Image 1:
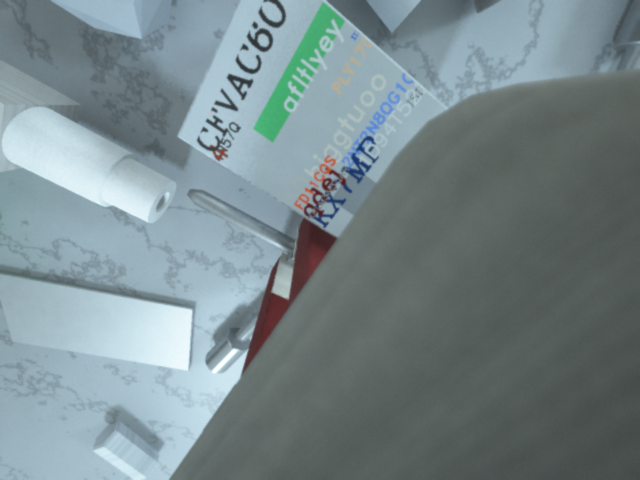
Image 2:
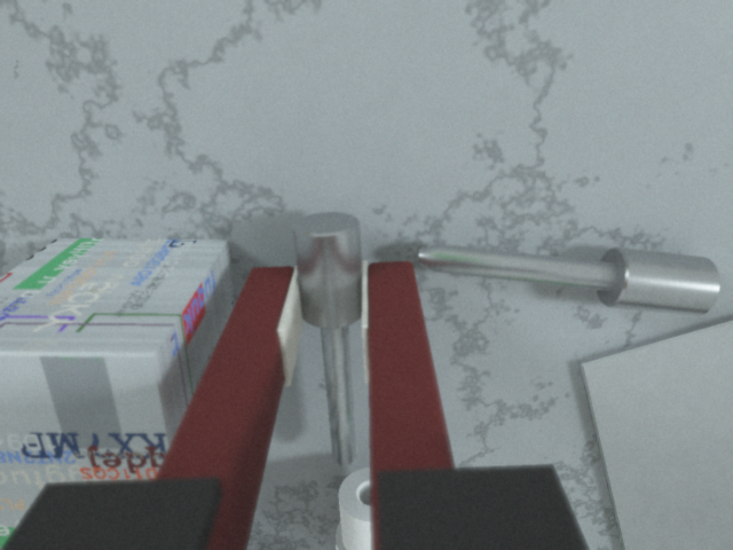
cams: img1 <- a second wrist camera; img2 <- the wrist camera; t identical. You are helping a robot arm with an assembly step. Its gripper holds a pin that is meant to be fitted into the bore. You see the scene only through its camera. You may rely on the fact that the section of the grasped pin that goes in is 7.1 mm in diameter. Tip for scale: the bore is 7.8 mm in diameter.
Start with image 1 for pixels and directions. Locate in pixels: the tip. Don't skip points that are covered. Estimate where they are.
(189, 192)
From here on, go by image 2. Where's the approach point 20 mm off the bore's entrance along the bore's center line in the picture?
(369, 437)
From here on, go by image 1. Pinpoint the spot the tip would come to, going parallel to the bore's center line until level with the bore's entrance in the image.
(174, 184)
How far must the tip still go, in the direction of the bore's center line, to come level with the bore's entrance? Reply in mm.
6.3 mm
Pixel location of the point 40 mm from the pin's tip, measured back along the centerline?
(275, 238)
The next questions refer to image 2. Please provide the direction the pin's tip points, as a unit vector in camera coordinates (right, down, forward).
[0.04, 0.90, 0.42]
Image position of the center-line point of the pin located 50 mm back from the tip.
(333, 309)
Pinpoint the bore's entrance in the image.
(372, 492)
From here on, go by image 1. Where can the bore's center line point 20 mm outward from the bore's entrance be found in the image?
(209, 226)
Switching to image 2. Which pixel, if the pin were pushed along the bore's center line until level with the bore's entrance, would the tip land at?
(347, 481)
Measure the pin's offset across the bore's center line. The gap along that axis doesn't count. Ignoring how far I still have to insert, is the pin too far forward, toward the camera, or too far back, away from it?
It's too far back.
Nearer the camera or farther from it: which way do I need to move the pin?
Nearer the camera.
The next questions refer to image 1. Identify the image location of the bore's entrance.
(162, 202)
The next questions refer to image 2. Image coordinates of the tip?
(345, 464)
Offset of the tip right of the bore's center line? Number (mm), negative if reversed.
-7.0
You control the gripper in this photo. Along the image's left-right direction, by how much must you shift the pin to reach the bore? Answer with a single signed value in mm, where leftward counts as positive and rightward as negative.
-7.0 mm
